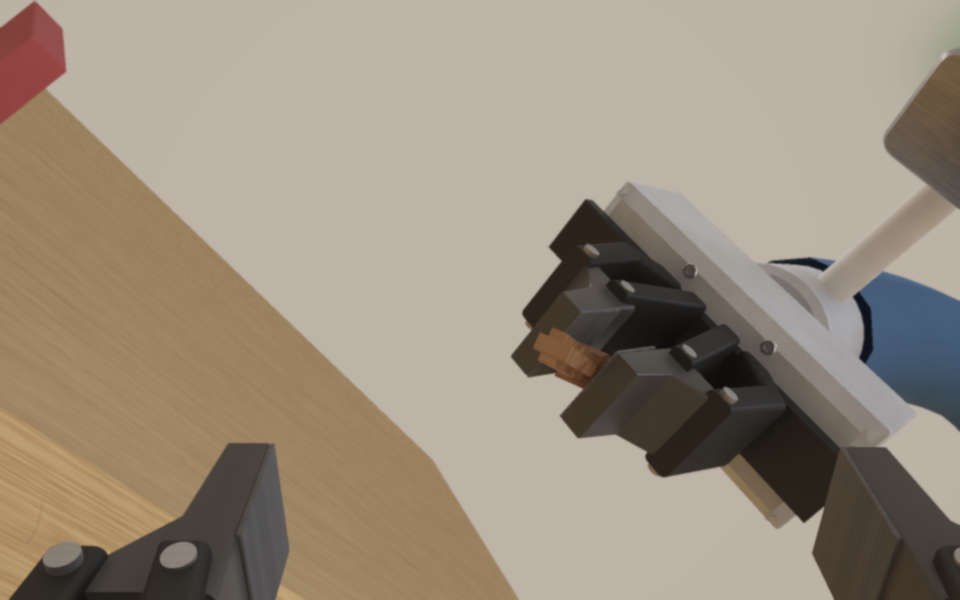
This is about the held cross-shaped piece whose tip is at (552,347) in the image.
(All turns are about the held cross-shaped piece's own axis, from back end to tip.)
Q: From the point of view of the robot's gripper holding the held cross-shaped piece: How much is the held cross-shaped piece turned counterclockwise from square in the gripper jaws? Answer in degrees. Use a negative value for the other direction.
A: -25

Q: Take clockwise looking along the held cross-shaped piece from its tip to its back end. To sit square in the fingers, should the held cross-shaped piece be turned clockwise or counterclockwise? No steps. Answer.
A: Clockwise

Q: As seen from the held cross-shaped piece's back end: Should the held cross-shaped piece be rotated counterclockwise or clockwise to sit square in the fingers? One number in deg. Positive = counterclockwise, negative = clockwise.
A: 25
